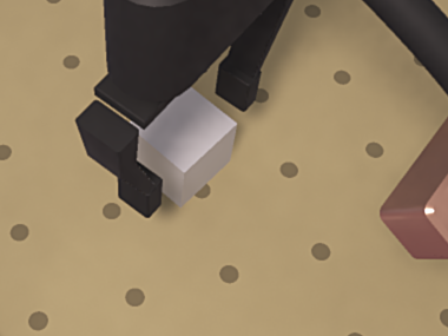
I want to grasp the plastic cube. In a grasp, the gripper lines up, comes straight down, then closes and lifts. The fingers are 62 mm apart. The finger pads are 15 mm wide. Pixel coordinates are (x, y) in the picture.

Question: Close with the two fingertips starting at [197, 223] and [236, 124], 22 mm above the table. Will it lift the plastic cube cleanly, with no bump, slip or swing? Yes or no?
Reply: No
